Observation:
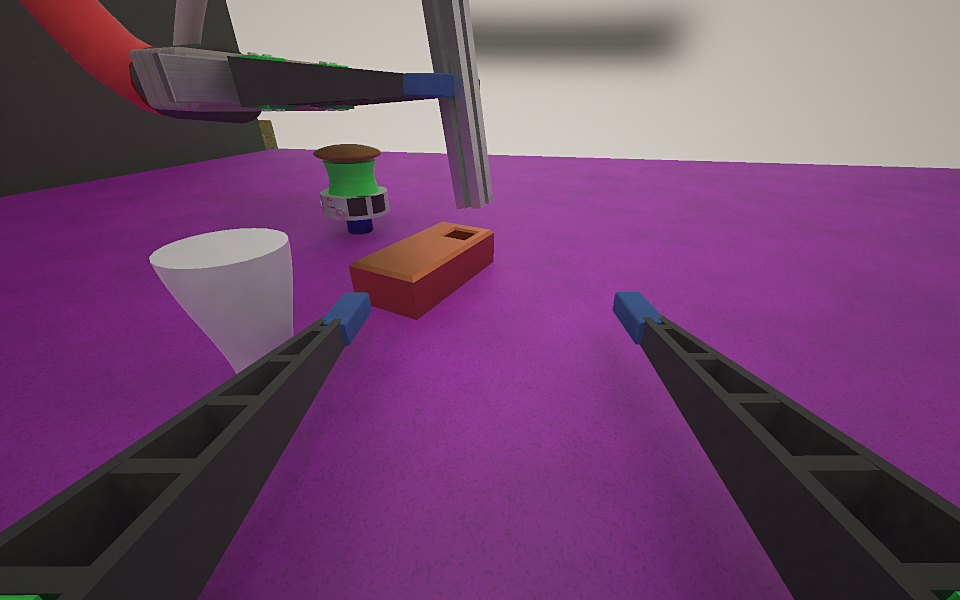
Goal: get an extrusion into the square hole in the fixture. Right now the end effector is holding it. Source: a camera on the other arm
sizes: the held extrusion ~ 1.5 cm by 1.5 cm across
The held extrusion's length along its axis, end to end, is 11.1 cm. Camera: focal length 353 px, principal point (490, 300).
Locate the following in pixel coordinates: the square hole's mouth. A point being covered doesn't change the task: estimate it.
(459, 233)
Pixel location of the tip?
(475, 205)
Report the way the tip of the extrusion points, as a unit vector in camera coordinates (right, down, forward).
[0.13, 0.89, 0.44]
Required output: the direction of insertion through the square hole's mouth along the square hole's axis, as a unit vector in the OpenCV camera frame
[-0.02, 0.87, 0.49]
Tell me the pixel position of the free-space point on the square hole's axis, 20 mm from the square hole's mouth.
(458, 199)
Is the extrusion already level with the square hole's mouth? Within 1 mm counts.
no
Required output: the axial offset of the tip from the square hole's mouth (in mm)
19.1 mm
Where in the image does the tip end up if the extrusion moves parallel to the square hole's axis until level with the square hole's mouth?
(475, 238)
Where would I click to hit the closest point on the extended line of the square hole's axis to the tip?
(458, 200)
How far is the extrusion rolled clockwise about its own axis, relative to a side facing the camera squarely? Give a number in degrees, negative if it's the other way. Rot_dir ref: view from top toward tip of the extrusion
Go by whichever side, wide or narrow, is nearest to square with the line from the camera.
+30.8
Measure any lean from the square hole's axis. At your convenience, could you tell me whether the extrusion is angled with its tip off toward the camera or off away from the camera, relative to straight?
Toward
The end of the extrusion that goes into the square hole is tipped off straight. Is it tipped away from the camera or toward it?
toward
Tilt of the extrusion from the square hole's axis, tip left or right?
right
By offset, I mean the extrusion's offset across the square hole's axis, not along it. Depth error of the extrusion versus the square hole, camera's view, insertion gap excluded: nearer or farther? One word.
nearer
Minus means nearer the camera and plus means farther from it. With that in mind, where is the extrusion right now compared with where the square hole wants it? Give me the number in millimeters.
-9.7 mm
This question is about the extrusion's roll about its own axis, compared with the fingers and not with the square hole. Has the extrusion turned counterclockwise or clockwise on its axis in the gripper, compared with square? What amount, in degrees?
clockwise, 0.1°
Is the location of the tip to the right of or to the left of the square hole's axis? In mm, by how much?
right, 9.3 mm
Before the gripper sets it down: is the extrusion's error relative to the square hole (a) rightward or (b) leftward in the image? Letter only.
a
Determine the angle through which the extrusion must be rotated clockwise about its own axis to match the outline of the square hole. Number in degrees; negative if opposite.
0.0
